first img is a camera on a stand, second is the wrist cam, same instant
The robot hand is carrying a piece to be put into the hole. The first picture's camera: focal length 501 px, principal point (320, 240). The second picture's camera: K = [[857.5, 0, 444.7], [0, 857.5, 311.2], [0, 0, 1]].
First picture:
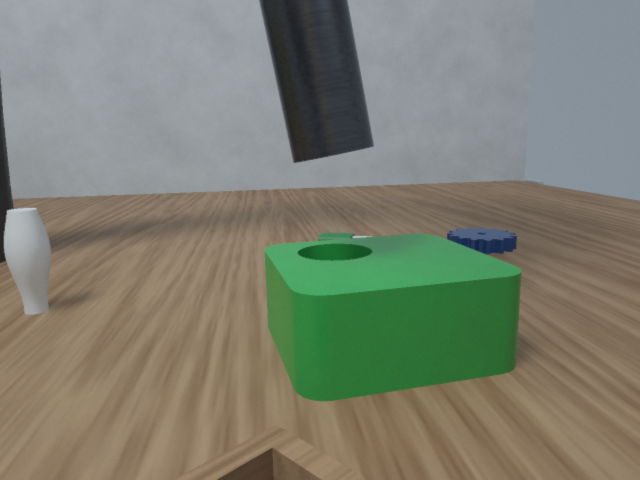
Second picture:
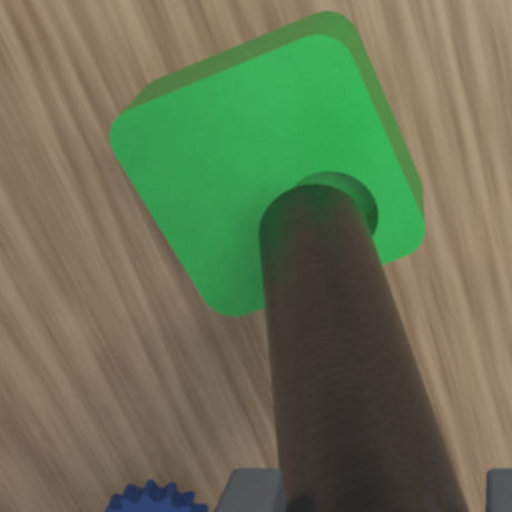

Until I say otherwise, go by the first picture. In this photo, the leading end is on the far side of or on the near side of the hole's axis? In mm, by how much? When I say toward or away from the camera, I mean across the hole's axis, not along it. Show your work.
The first picture: leading end at (333, 154), hole at (334, 251)
The second picture: leading end at (314, 235), hole at (331, 215)
Let g be the gap along the axis, d the offset away from the first picture's camera, and s the offset to the right in the first picture
s ≈ 0.2 mm
In the first picture it looks 36.9 mm out along the axis: 0.97 g + 0.23 d = 36.9
In the second picture it looks 6.4 mm out along the axis: 0.41 g + 0.87 d + 0.28 s = 6.4
Solving: g = 40.9 mm, d = -12.0 mm
So: near side, 12.0 mm

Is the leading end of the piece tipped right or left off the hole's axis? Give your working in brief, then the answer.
Leading end at (333, 154)
50 mm back along its center line: (306, 17)
If it were straight, that would be at (330, 14)
The difference has a component of 24.5 px left
At about 2.76 px/mm, that's 24.5 / 2.76 = 8.9 mm
Its back end leans asin(8.9 / 50) = 10° that way, so its leading end points right
So: right
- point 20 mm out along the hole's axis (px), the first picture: (334, 204)
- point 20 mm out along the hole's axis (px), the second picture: (326, 241)
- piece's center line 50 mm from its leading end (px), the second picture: (333, 322)
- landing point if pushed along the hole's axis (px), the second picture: (325, 181)
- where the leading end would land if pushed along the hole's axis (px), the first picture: (335, 258)
